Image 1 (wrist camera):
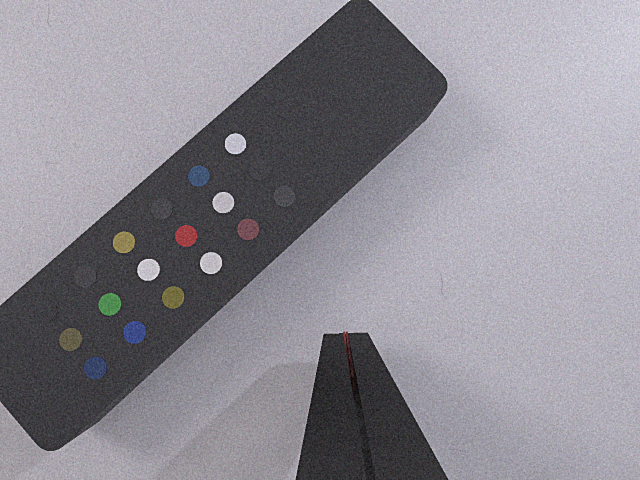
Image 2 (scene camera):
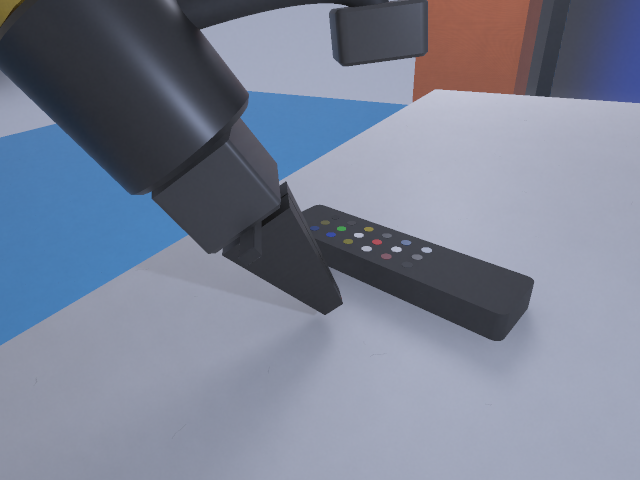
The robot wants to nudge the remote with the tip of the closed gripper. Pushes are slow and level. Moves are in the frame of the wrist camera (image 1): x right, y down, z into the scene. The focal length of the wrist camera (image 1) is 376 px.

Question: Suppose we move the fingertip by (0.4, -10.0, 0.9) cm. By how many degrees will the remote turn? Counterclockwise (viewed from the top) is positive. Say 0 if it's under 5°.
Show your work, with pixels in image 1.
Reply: The push goes from (345, 345) to (353, 67).
In image 1, it goes mostly up.
The center of mass is at (221, 215).
The push's line passes right of the center of mass.
Pushing up, right of the center of mass, turns it counterclockwise.
Answer: 20

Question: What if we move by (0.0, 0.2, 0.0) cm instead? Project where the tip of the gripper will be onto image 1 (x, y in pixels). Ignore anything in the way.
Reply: (345, 349)
